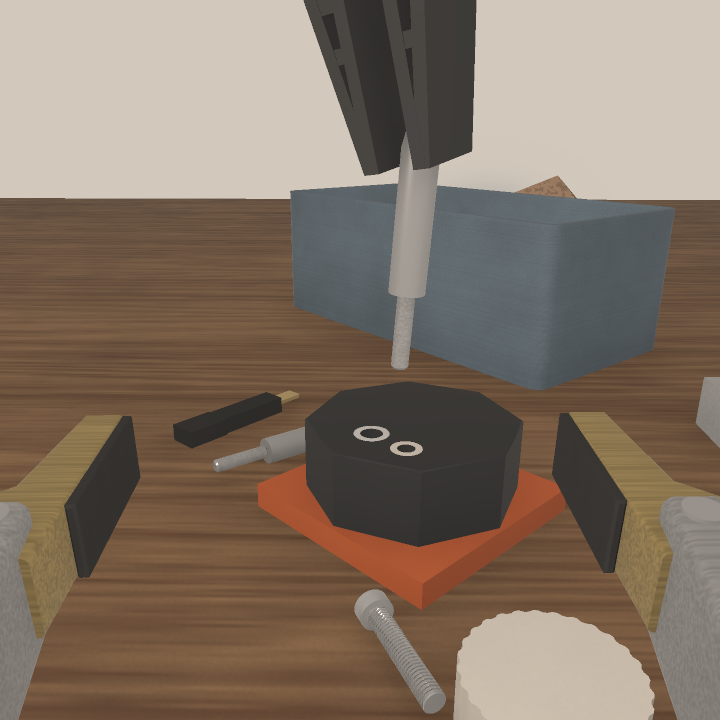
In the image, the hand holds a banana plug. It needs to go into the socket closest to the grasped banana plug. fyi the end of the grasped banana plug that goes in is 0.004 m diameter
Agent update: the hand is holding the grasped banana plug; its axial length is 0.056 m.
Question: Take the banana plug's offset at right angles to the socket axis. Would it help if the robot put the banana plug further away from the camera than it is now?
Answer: Yes
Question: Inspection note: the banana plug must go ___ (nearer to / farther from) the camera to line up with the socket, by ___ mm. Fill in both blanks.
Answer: Farther from, 3.2 mm
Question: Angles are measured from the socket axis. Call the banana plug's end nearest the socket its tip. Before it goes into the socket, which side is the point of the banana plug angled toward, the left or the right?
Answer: It's angled toward the left.
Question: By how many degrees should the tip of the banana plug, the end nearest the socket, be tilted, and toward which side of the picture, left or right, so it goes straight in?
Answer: 4° to the right
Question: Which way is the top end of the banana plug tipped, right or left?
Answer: It's tipped right.
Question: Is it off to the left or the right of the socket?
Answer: left
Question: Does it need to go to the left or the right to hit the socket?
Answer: right
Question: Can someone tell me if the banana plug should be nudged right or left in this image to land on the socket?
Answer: It should be nudged right.
